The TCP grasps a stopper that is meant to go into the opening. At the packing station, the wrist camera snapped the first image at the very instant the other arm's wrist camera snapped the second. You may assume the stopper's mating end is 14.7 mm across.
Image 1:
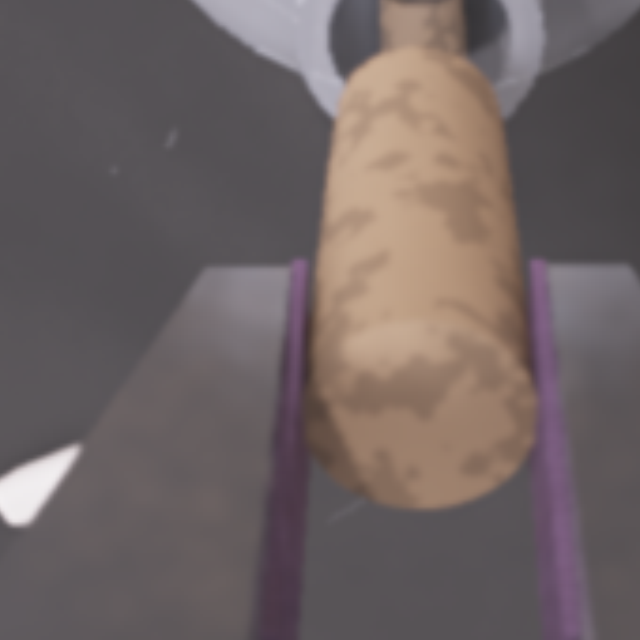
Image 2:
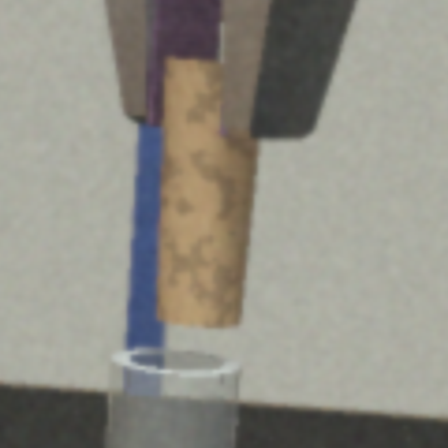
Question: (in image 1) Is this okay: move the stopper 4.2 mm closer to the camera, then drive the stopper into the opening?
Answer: Yes. It's already straight, so go ahead.

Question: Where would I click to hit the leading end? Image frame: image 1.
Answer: [419, 121]

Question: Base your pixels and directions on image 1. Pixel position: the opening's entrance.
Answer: [419, 40]

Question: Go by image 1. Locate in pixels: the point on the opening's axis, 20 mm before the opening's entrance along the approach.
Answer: [419, 161]

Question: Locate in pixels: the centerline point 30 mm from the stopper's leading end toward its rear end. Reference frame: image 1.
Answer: [419, 332]

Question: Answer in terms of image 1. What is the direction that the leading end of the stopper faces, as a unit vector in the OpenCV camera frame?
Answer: [-0.06, -0.58, 0.81]

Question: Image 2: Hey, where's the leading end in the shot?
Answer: [198, 320]

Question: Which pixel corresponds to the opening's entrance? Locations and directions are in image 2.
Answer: [176, 361]

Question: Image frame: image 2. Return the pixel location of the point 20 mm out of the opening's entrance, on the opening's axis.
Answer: [184, 234]

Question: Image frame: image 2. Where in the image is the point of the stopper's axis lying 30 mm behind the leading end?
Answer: [212, 127]

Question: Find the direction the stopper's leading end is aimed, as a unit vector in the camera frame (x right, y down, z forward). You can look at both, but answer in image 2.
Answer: [-0.08, 0.96, 0.27]

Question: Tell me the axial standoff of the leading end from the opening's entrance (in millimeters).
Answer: 6.4 mm

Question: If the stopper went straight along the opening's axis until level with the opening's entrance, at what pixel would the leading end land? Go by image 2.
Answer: [195, 360]

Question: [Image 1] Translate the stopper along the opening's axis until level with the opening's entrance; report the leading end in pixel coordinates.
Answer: [419, 84]
